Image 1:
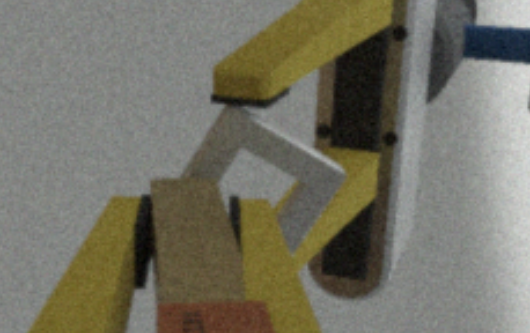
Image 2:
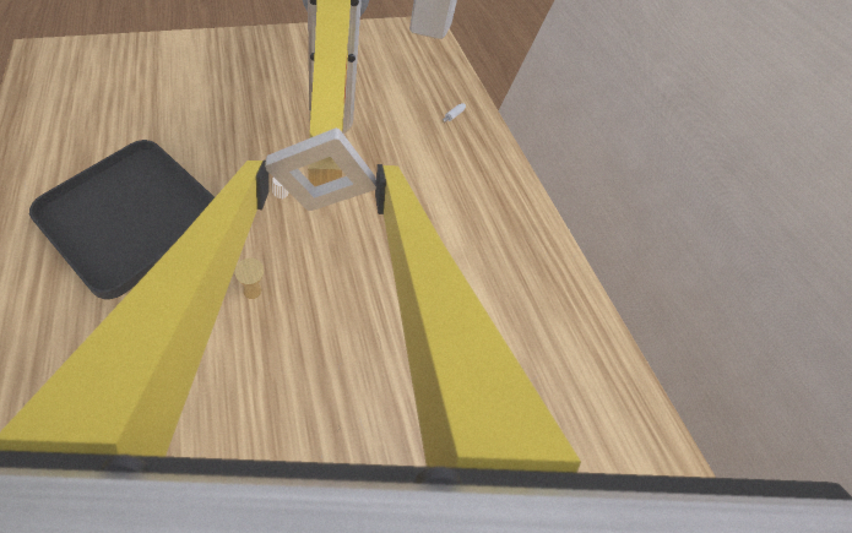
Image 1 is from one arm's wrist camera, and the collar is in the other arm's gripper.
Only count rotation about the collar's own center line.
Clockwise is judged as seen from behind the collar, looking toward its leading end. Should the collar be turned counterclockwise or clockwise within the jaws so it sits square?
clockwise
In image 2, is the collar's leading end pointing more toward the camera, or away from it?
away
